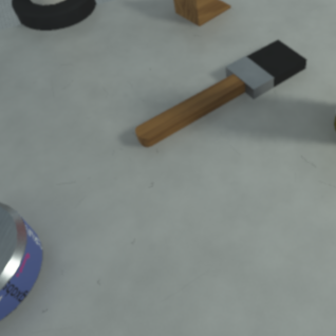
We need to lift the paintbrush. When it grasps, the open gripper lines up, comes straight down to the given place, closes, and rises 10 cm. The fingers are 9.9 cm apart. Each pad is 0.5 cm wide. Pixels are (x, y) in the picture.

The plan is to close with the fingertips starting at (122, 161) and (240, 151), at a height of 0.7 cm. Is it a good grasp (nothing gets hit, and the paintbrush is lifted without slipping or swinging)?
No
